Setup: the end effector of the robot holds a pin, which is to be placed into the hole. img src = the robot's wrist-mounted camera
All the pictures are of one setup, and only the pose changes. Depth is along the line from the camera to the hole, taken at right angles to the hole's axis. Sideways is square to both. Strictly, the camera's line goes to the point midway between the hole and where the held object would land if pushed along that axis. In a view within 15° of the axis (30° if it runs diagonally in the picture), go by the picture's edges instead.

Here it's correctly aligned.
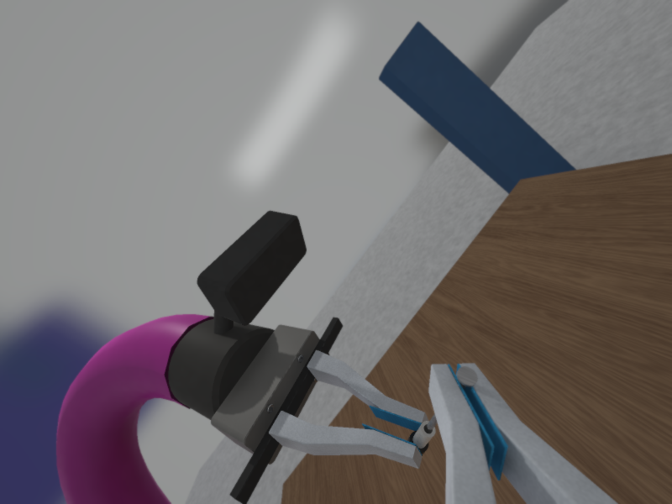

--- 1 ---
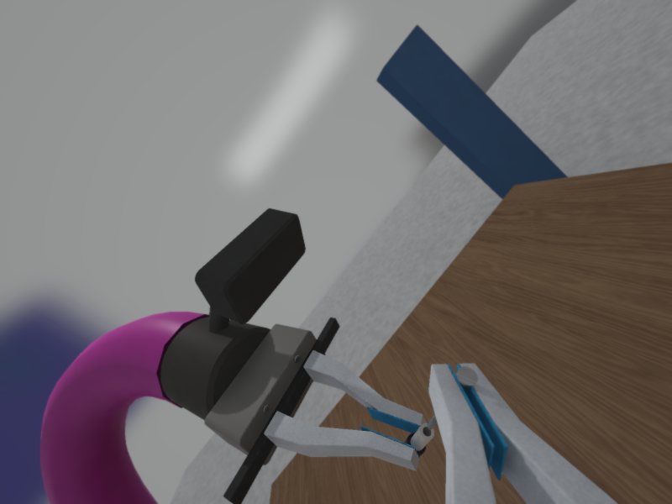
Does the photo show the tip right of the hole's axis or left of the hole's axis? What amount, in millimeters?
0.6 mm right
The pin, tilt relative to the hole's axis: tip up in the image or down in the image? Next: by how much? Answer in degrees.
0.0 degrees

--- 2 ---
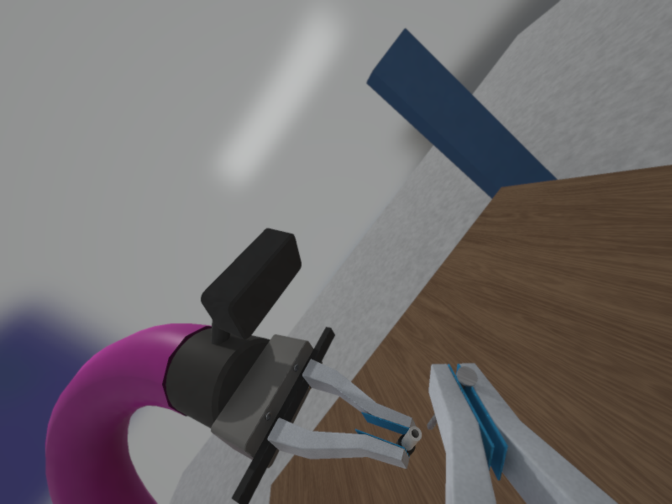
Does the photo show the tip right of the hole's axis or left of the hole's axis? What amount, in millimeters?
1.3 mm right
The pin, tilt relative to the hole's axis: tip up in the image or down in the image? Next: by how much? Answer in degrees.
0.2 degrees down

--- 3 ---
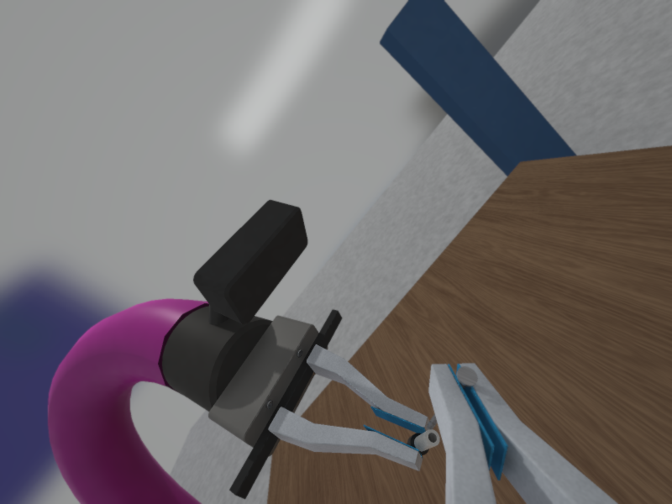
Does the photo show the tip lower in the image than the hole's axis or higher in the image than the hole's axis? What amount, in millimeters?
3.4 mm higher
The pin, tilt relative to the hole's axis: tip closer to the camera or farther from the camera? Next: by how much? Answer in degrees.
0.2 degrees farther

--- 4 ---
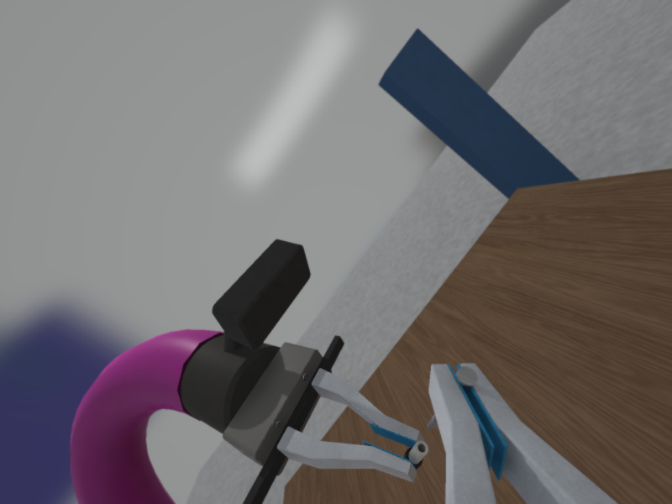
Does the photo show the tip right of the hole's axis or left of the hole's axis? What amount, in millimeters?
1.1 mm left
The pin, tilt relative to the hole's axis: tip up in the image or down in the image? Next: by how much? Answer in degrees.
0.0 degrees

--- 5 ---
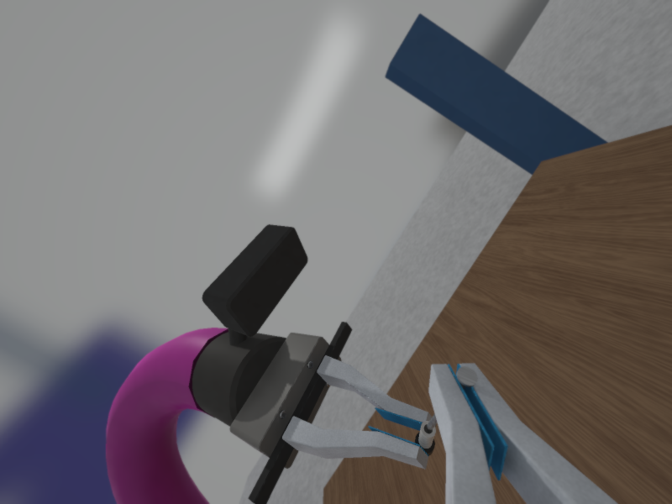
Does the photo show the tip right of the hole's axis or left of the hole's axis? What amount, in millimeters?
0.0 mm

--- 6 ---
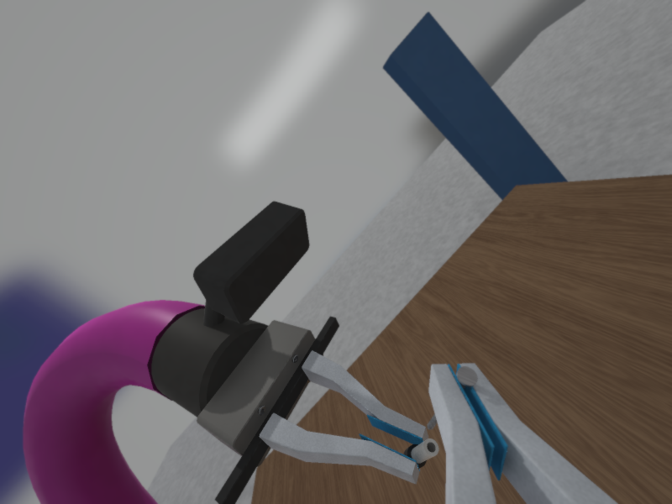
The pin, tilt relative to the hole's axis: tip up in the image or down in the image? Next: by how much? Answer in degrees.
2.4 degrees down

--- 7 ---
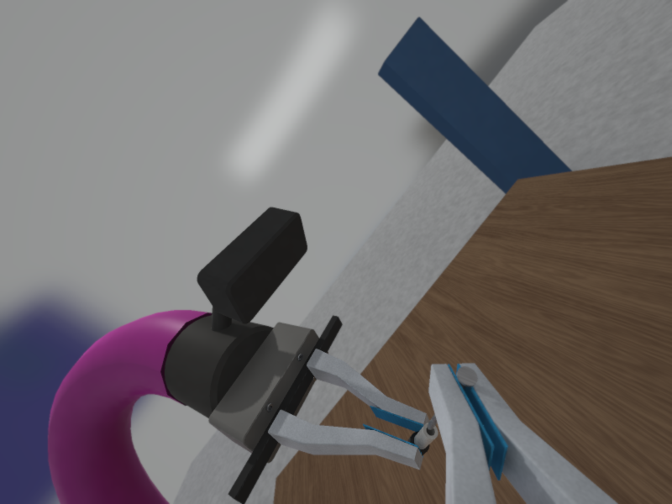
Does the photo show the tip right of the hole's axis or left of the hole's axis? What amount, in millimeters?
0.9 mm left
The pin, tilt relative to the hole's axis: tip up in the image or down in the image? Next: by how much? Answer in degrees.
0.8 degrees down
